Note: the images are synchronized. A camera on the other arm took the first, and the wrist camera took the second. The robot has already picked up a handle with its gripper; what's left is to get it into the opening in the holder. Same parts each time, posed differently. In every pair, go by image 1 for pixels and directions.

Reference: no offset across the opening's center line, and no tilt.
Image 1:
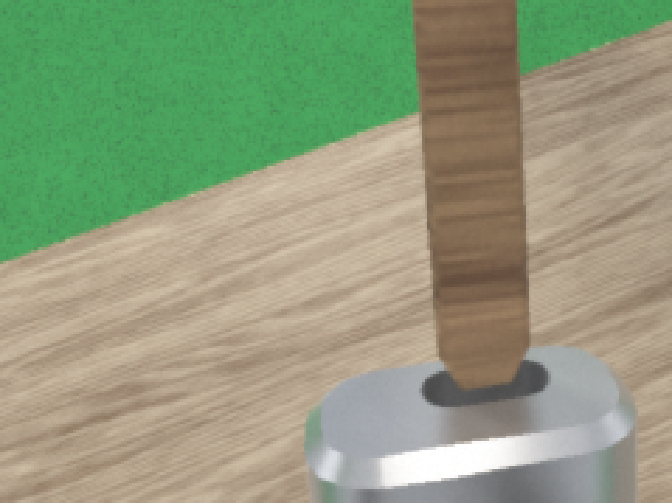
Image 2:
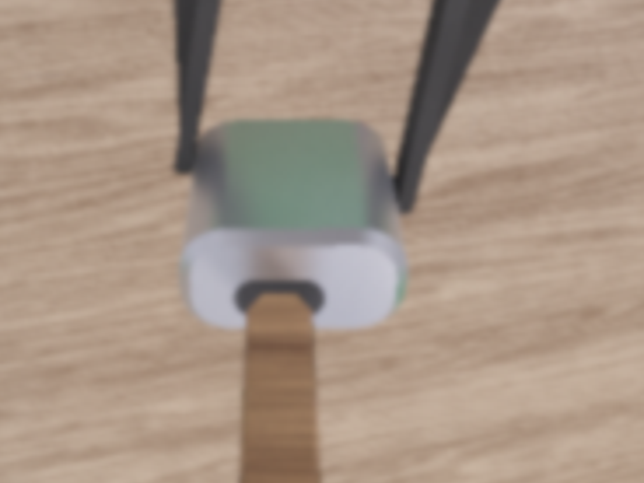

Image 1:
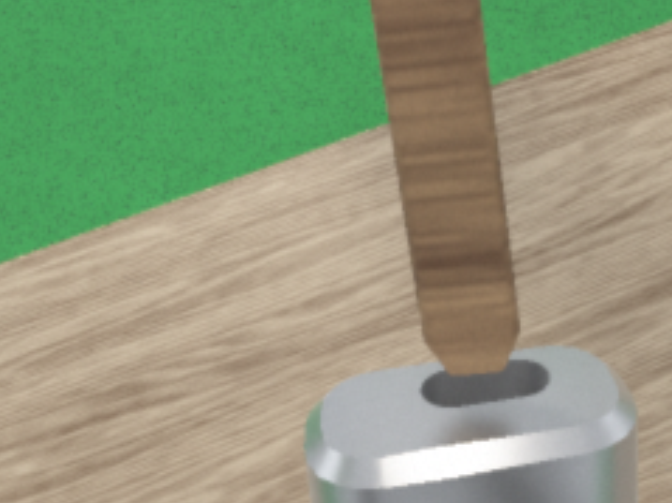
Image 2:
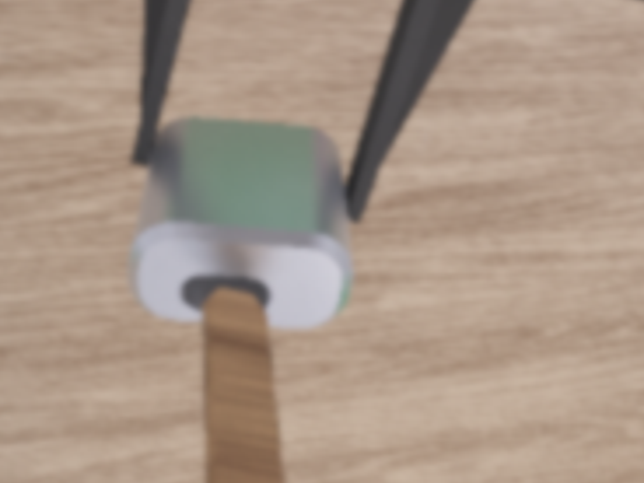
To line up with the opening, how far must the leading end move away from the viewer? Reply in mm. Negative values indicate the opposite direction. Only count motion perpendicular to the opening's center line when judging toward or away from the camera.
2.5
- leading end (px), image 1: (476, 368)
